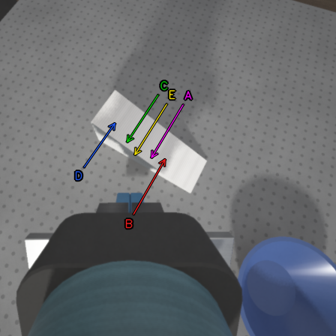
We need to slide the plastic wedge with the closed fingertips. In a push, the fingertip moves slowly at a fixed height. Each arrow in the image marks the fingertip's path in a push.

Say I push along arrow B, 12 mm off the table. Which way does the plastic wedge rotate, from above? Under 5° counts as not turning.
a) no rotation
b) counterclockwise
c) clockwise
b
